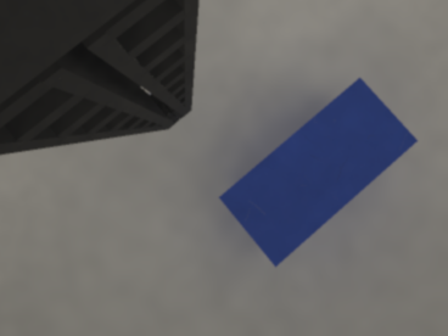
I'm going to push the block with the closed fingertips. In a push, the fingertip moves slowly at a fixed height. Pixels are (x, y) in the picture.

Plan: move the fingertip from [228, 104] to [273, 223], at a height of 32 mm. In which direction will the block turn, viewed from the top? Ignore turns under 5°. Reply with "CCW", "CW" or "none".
CCW
